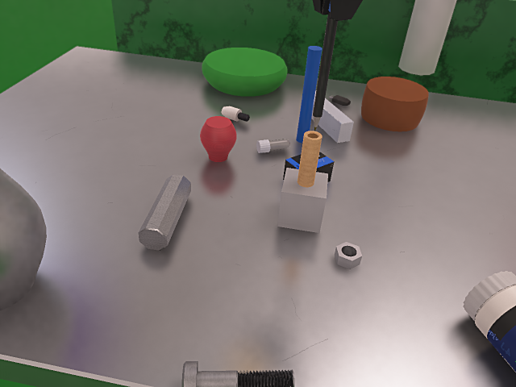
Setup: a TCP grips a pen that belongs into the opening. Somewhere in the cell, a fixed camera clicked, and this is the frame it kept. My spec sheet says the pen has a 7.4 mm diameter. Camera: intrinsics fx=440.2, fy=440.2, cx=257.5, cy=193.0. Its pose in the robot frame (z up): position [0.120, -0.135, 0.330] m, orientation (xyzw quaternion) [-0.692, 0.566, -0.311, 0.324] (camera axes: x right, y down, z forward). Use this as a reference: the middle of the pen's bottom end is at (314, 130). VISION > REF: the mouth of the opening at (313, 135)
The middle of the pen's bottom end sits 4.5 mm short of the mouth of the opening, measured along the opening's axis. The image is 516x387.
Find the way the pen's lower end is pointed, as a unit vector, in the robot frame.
[0.00, 0.00, -1.00]
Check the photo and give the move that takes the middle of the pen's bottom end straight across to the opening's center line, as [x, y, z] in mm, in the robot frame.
[-0.2, 0.9, 0.0]
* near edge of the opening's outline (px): (312, 137)
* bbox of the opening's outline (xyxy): [307, 132, 318, 138]
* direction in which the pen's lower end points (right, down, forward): [-0.06, 0.80, 0.60]
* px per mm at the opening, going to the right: 1.2
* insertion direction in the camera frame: [-0.06, 0.80, 0.60]
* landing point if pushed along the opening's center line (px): (314, 135)
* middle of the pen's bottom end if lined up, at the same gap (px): (313, 130)
